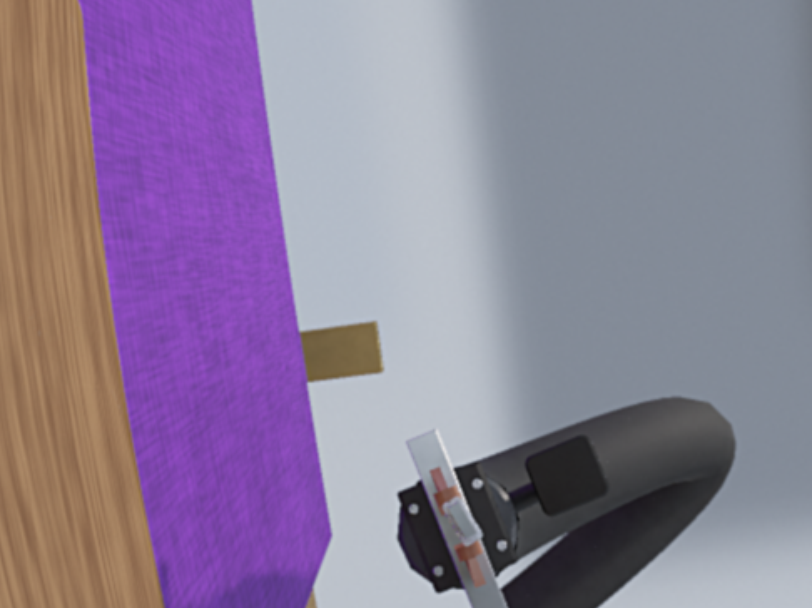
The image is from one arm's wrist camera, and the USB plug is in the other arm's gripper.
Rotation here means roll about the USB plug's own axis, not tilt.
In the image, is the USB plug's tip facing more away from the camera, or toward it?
Toward

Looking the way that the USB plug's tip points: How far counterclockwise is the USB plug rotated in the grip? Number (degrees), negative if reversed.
-10
